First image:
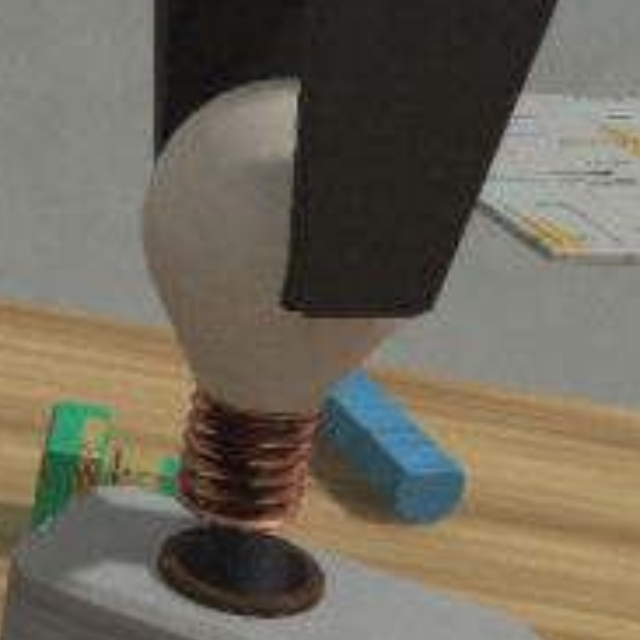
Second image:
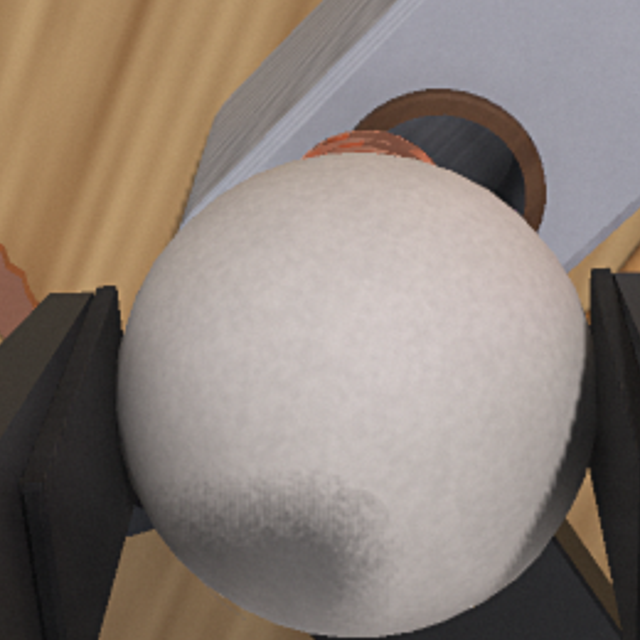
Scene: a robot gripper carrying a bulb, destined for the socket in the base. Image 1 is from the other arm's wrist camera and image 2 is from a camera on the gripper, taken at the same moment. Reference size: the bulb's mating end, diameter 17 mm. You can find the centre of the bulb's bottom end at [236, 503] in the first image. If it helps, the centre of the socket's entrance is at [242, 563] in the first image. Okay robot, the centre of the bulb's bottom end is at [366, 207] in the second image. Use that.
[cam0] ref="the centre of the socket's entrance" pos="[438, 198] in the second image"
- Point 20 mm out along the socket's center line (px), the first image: [270, 422]
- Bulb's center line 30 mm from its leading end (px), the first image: [277, 290]
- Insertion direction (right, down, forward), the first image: [-0.17, 0.91, 0.38]
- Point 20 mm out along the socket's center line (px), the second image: [443, 279]
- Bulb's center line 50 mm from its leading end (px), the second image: [354, 469]
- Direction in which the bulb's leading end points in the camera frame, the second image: [0.00, -0.42, 0.91]
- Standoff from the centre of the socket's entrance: 5 mm
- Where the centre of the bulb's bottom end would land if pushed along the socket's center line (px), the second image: [367, 189]
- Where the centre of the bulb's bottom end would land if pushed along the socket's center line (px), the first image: [229, 536]
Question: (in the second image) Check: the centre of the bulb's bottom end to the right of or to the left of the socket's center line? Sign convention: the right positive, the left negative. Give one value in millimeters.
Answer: -7
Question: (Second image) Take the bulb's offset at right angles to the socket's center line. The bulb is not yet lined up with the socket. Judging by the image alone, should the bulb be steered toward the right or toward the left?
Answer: Toward the right
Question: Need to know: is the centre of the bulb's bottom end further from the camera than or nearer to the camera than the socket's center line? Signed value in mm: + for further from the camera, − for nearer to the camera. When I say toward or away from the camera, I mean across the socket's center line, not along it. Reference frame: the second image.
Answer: -1
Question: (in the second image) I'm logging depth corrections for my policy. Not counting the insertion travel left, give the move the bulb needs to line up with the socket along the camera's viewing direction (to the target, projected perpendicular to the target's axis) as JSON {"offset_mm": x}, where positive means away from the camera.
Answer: {"offset_mm": 1}
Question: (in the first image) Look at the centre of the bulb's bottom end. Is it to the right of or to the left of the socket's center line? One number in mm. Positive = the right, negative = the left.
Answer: -2
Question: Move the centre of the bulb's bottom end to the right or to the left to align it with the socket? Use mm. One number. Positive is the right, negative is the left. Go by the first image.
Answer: +2
